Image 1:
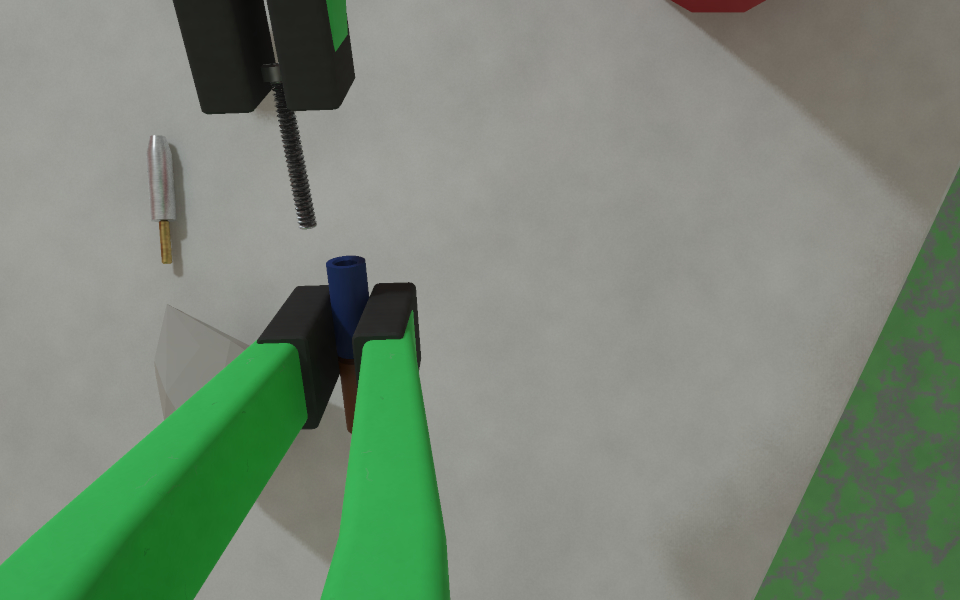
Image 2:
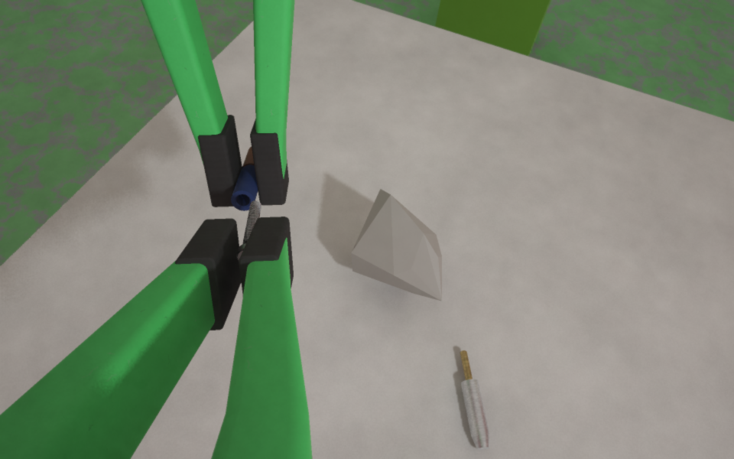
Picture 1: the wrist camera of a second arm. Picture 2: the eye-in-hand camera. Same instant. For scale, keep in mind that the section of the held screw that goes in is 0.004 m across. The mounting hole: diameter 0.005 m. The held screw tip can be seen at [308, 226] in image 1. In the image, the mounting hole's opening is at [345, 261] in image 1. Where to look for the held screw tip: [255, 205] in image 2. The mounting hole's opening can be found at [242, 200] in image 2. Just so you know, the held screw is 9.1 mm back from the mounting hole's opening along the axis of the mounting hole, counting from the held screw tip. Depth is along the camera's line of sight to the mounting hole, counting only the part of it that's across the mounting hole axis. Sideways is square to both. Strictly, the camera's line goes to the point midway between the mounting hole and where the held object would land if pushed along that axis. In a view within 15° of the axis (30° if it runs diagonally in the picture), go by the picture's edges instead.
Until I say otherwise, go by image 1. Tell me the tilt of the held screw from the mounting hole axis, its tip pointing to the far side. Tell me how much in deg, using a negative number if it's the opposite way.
0
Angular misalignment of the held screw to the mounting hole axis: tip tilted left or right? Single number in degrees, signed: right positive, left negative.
+3
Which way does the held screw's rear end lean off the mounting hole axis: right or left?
left
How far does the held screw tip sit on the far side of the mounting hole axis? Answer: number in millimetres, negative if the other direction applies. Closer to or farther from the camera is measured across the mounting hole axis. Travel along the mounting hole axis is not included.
-1.5
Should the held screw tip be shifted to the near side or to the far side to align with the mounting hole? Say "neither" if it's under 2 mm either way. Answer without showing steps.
neither
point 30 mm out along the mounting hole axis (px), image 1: [329, 123]
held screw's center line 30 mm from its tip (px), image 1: [279, 79]
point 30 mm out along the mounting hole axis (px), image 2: [228, 246]
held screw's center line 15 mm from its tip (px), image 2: [252, 226]
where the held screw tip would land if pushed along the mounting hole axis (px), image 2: [259, 192]
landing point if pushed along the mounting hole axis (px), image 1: [313, 267]
